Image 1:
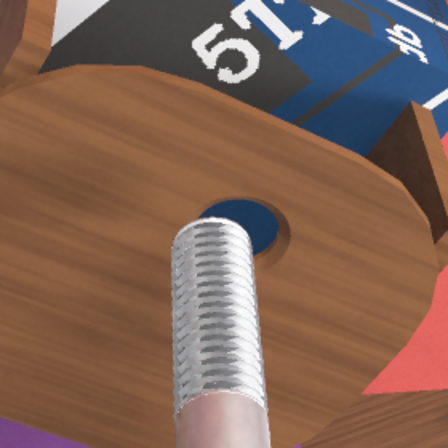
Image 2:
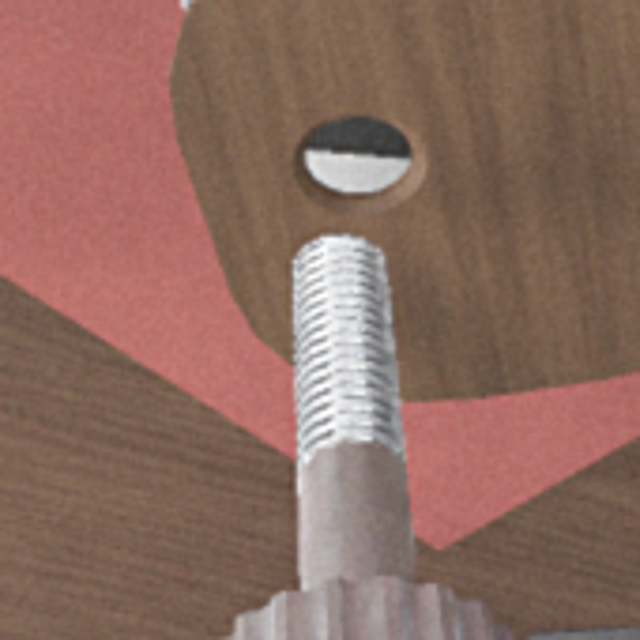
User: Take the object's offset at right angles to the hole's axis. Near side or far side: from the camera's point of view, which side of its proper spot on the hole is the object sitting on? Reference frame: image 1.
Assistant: Near side
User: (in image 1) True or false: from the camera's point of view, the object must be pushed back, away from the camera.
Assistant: True
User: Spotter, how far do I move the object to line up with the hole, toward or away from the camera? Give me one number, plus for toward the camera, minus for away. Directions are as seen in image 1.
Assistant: -5.2 mm
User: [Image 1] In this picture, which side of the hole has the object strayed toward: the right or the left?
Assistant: It has strayed toward the left.
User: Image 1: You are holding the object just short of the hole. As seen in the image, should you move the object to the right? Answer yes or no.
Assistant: Yes
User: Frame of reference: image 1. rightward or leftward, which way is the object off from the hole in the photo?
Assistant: leftward
